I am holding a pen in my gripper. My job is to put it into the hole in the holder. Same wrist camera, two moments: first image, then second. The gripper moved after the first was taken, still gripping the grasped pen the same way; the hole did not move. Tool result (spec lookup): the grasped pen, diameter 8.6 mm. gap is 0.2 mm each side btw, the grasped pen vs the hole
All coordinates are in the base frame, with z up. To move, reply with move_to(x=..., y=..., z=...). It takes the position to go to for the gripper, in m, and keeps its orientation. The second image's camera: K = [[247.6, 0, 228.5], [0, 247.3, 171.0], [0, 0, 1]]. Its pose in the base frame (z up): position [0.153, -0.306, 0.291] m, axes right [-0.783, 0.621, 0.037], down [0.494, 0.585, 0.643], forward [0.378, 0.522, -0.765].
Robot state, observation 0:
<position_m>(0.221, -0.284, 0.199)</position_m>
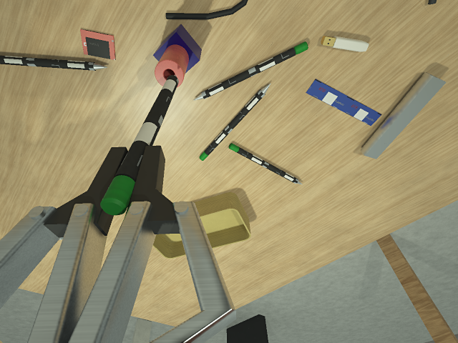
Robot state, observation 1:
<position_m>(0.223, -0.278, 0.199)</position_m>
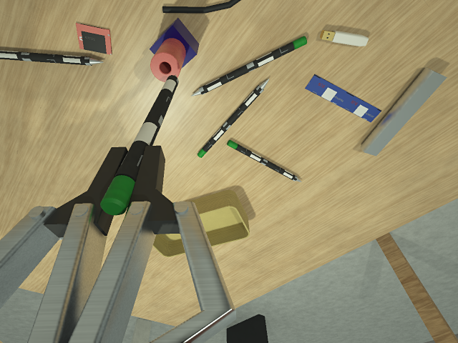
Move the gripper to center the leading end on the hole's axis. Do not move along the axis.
move_to(x=0.227, y=-0.286, z=0.199)
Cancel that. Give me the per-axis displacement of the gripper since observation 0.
(0.002, 0.006, 0.000)
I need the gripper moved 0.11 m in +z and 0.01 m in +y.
move_to(x=0.223, y=-0.268, z=0.309)
